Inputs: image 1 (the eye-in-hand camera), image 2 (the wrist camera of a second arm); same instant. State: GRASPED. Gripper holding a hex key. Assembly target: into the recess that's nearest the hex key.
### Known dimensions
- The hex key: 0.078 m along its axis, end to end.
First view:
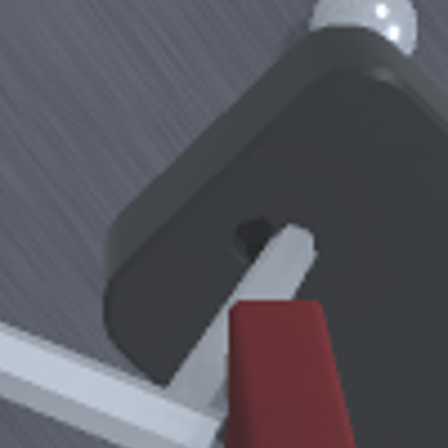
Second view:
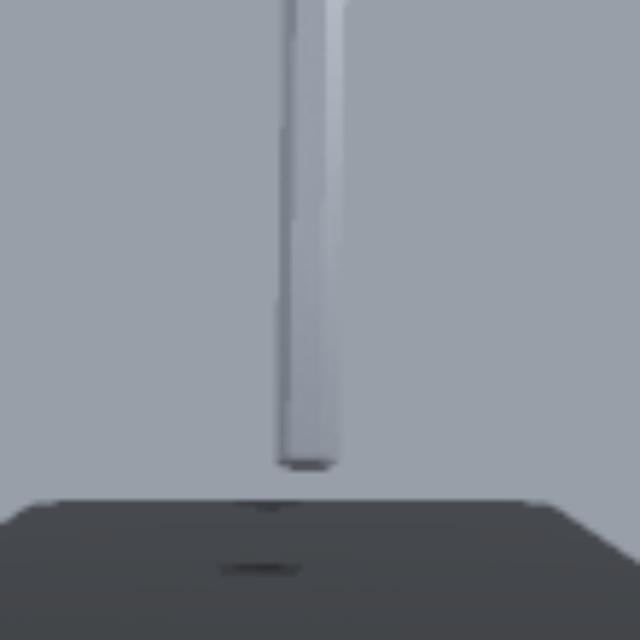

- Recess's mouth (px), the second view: (268, 505)
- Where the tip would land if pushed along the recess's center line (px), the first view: (291, 236)
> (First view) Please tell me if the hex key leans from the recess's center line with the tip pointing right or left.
Right
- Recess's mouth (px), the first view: (255, 241)
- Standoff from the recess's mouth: 3.0 mm
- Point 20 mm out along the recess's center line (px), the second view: (267, 230)
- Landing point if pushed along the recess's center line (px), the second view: (306, 507)
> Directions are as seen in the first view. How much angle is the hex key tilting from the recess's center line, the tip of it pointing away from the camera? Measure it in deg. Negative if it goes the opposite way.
14
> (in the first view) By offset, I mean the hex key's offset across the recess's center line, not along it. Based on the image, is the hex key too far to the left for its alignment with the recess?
No
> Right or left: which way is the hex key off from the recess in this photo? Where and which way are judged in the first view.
It's off to the right.
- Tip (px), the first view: (293, 246)
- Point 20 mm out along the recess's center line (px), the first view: (270, 319)
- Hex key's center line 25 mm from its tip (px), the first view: (265, 292)
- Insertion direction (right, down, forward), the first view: [-0.02, -0.37, 0.93]
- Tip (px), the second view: (306, 466)
